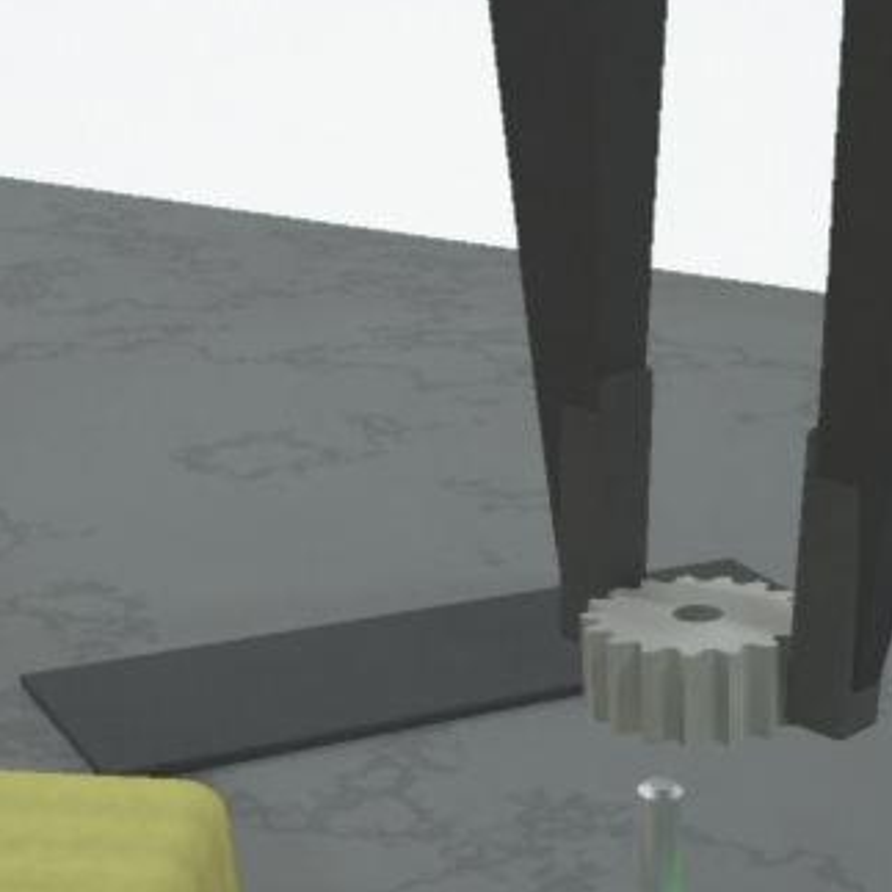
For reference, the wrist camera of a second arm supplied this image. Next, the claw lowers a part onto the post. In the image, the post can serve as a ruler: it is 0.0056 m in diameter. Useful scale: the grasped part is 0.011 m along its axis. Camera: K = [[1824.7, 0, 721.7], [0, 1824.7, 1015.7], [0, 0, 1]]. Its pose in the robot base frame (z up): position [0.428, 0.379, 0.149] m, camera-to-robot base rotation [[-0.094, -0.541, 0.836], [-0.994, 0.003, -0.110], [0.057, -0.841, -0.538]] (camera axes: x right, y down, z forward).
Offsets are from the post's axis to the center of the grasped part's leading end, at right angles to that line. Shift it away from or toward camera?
Away
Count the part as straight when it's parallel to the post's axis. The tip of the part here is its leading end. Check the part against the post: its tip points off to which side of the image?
Right
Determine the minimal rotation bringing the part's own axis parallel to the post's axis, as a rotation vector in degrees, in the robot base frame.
[3, -1, 0]
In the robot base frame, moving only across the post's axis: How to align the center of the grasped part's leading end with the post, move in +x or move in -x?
+x
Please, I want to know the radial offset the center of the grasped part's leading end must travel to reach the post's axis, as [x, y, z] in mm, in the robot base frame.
[3.9, 3.8, 0.0]
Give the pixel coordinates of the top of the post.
(660, 783)
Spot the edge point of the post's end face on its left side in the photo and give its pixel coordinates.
(646, 782)
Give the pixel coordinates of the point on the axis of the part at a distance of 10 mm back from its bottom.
(697, 621)
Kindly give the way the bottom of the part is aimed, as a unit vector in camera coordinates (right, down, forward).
[0.00, 0.85, 0.53]
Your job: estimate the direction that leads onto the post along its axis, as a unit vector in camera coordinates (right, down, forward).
[-0.06, 0.84, 0.54]
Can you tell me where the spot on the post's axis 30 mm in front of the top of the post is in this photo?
(671, 546)
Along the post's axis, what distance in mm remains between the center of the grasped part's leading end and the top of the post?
12 mm
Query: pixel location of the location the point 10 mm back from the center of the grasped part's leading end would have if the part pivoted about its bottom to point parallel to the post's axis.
(702, 622)
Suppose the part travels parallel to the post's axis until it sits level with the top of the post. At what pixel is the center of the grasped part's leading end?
(693, 797)
